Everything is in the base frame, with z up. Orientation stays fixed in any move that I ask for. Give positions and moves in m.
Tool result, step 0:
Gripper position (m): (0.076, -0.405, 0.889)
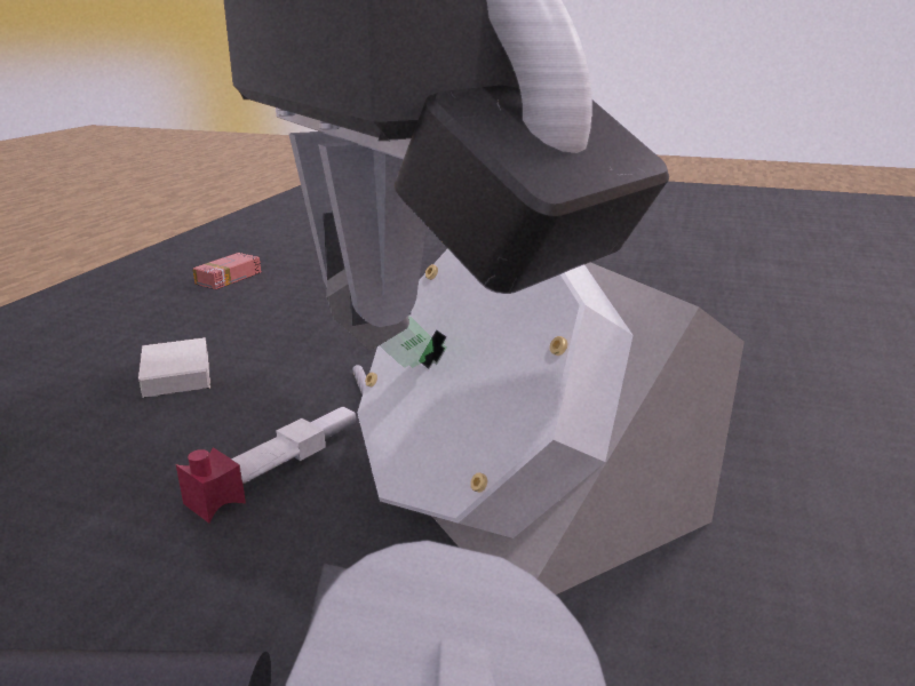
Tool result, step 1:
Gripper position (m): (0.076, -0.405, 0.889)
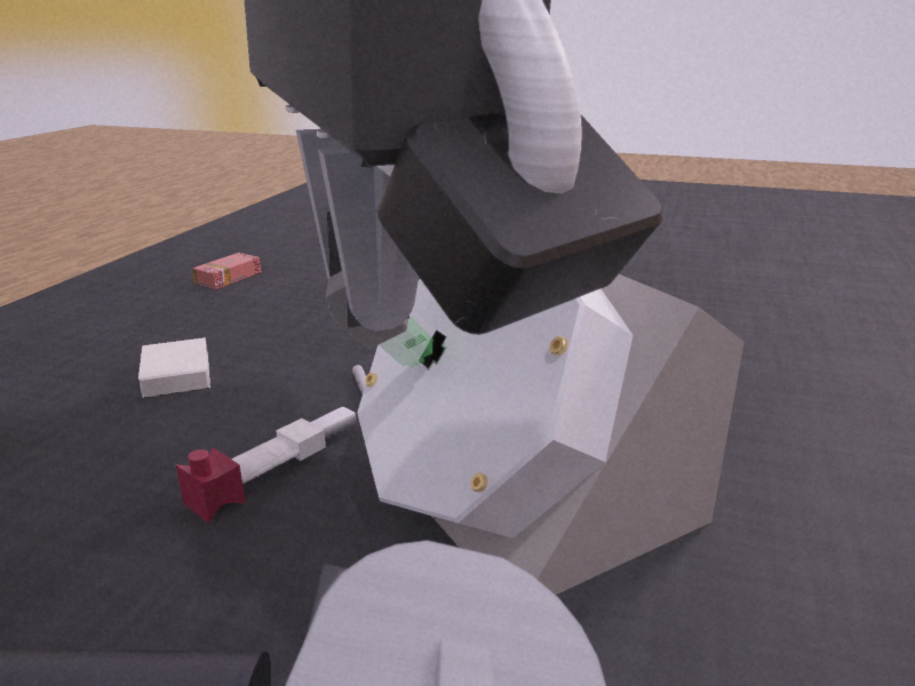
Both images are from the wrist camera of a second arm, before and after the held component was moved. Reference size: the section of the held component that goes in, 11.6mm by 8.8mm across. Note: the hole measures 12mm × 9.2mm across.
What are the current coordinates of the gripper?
(0.076, -0.405, 0.889)
